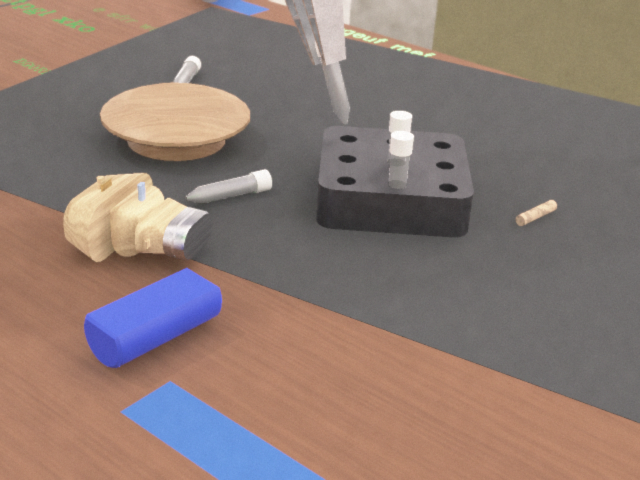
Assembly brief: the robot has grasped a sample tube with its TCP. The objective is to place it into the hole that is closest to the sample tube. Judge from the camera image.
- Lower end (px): (345, 123)
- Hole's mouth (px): (348, 138)
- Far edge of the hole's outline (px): (348, 135)
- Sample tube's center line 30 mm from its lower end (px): (332, 71)
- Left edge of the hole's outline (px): (339, 138)
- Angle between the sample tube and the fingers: 0°
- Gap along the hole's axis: 7.4 mm
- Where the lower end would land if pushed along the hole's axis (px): (344, 135)
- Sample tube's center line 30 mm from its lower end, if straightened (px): (349, 73)

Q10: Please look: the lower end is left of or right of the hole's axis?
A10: Left

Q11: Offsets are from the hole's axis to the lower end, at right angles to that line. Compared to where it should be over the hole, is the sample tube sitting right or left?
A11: left

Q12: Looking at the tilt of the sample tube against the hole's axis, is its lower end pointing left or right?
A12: Right

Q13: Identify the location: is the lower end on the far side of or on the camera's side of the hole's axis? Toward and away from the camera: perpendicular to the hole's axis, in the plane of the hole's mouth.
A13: Far side

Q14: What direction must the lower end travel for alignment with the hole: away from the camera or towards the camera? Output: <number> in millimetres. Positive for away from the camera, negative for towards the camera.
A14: -3.5

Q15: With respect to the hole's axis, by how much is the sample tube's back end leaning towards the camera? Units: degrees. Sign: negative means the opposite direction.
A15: -12

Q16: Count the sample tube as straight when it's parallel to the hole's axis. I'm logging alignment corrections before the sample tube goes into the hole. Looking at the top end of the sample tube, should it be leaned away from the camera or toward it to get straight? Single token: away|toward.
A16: toward
